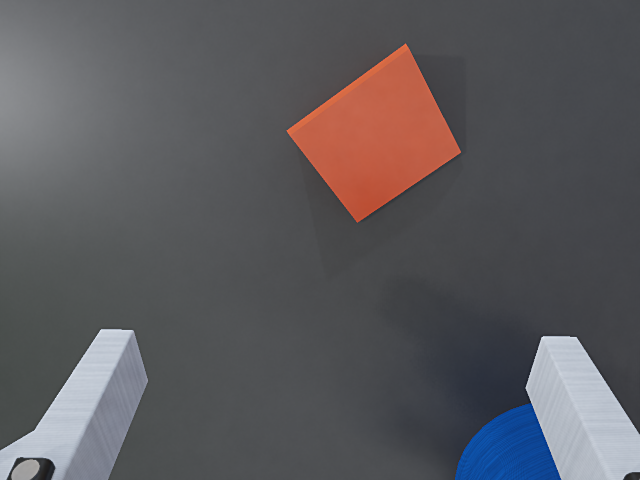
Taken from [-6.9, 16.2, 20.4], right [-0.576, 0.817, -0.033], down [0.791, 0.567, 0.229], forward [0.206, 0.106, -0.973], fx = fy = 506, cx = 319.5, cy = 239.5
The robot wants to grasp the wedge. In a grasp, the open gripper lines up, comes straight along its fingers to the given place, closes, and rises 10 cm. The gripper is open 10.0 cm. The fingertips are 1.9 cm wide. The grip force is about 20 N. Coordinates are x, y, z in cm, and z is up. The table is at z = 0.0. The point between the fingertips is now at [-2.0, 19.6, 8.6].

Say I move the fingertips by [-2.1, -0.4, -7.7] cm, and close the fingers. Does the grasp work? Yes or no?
No
